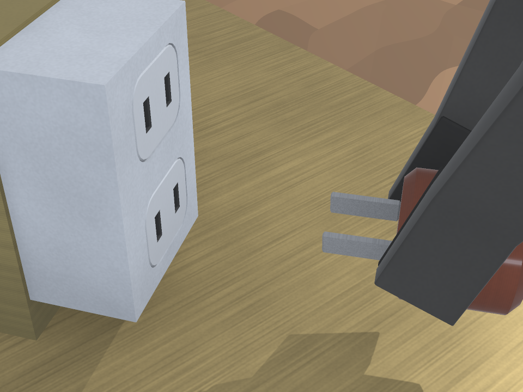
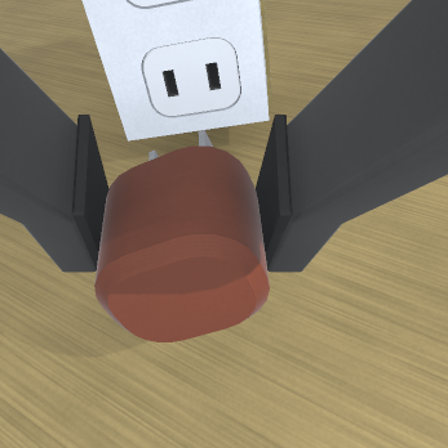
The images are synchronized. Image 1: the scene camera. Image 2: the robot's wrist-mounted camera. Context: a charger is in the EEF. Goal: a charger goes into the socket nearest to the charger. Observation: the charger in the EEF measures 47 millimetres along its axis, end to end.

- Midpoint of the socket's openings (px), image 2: x=191, y=80

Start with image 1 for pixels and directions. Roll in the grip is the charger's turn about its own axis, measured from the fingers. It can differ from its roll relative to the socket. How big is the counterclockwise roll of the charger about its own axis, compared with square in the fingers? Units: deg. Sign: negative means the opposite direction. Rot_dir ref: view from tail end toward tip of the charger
25

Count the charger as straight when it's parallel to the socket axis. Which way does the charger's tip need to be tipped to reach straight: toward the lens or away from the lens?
Away from the lens, by 3°.
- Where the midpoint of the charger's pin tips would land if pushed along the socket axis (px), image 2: x=191, y=62
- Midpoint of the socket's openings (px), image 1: x=167, y=211
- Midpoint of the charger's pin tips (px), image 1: x=326, y=221
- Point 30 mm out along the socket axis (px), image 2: x=185, y=140
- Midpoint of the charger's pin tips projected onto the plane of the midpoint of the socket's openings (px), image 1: x=167, y=193

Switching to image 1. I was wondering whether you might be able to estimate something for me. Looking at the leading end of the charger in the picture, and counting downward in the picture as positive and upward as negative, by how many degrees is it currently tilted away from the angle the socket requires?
+2°
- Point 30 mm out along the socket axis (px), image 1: x=279, y=231
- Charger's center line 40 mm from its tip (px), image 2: x=182, y=275
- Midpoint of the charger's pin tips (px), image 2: x=182, y=150

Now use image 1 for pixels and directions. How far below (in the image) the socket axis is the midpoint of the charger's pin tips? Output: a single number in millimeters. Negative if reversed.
-4.5

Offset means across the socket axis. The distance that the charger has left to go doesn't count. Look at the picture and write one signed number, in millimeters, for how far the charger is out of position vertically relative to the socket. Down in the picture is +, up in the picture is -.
-4.5 mm
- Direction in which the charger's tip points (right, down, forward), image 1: [-0.98, -0.13, 0.17]

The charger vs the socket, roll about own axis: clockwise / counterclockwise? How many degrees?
Counterclockwise, 13°

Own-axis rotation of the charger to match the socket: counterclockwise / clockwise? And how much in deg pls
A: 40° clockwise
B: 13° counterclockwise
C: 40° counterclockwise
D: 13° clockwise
D
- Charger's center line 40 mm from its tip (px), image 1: x=494, y=244

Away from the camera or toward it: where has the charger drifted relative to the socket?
Toward it

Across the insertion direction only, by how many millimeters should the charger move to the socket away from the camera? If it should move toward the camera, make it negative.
+2.5 mm
